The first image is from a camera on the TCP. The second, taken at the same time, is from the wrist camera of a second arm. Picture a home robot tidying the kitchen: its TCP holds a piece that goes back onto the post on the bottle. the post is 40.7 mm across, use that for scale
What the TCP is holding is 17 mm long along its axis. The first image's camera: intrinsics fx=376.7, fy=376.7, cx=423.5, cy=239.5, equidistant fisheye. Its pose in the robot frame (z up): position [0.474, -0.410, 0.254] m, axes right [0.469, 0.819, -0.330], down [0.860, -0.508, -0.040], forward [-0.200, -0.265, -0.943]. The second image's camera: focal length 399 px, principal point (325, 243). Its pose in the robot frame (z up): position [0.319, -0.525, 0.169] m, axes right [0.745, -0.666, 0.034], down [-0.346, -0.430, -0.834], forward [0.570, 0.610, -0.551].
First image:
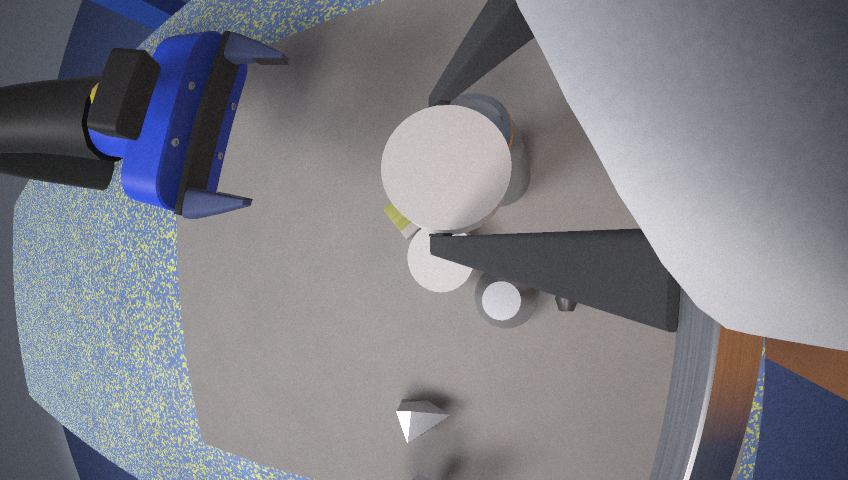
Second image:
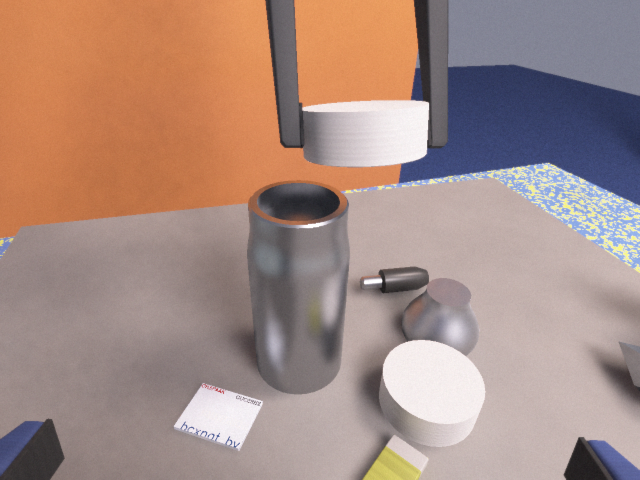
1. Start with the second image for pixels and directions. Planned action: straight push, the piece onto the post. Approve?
No. Swing the piece's upper end 5° right and 10° toward the camera, pivoting on its lower end. Shift the piece 25 mm left and 2 mm toward the camera. Then guide it straight on.
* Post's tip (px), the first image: (468, 132)
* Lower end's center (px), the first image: (449, 176)
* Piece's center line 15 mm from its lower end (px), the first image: (445, 166)
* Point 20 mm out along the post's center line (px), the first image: (457, 117)
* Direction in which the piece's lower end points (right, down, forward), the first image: [0.14, 0.09, 0.99]
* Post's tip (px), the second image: (298, 200)
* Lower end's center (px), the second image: (364, 153)
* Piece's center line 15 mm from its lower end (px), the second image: (363, 112)
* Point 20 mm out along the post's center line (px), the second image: (298, 152)
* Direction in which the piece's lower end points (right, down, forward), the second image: [0.05, 0.92, 0.39]
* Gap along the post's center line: 20 mm
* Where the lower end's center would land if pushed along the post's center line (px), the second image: (360, 200)
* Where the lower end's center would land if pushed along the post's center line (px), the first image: (461, 185)

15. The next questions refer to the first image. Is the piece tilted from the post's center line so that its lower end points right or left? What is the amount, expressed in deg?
Left, 11°

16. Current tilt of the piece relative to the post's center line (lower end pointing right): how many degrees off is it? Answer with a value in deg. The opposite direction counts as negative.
-11
